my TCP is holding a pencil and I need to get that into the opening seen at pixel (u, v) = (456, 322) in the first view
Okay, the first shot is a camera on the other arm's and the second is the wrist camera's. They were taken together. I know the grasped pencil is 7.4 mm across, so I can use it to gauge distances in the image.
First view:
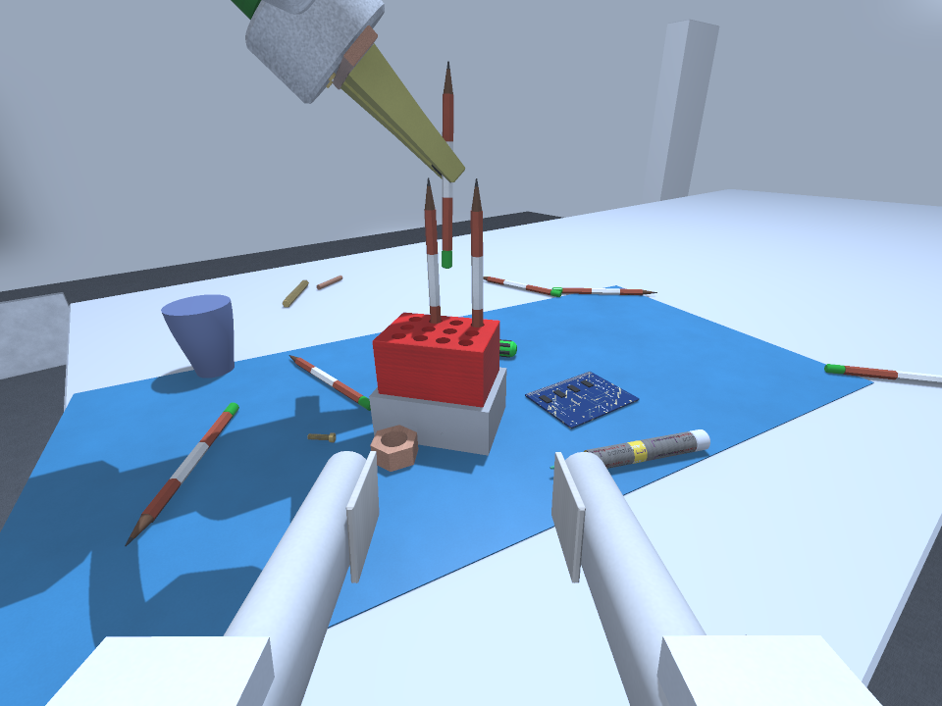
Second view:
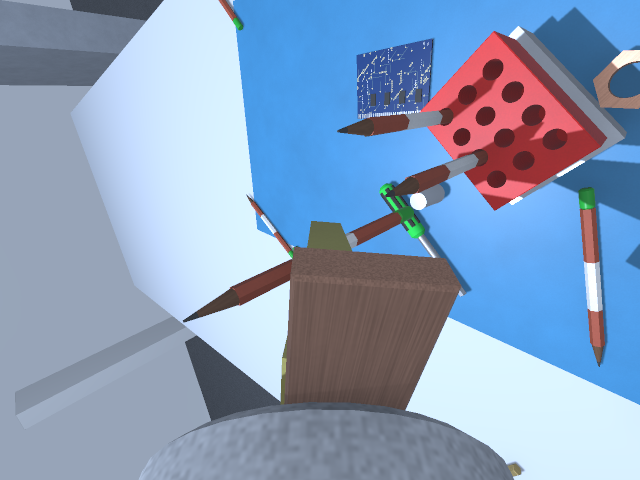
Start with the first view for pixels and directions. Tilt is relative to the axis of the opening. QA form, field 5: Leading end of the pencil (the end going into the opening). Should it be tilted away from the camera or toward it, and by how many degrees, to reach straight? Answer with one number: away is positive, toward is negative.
2.9°

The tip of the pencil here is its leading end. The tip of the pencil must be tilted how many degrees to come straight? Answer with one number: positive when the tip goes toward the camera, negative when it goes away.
-2.9°

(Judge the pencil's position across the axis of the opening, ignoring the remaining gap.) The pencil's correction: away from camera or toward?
Toward the camera.

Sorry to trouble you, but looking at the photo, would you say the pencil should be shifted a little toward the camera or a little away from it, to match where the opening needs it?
toward

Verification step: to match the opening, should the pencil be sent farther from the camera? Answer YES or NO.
NO

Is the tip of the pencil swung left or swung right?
It's swung left.

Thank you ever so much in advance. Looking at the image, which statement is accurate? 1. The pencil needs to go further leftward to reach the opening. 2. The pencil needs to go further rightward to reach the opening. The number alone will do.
2

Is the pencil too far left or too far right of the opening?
left
